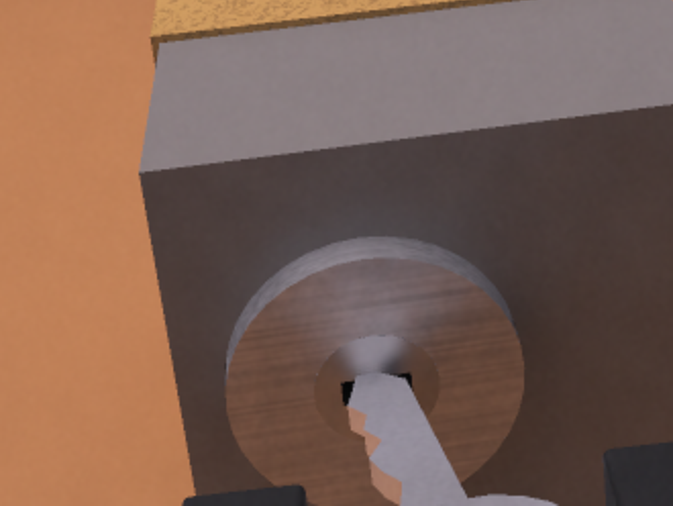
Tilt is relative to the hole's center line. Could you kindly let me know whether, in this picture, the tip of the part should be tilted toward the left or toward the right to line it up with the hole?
The tip should be tilted toward the right.
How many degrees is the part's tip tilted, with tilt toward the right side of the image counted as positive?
-9°
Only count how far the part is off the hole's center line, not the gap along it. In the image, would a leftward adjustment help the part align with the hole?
No
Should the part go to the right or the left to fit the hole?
It should go to the right.
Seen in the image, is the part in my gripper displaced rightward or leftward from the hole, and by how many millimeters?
Leftward, 0.9 mm
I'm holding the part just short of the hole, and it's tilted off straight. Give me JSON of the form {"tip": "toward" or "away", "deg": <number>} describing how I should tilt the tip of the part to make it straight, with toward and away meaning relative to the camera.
{"tip": "toward", "deg": 8}
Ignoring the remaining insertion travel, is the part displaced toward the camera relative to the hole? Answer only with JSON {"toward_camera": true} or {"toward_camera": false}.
{"toward_camera": true}
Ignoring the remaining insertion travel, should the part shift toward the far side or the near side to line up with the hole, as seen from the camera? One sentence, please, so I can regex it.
It should shift toward the far side.
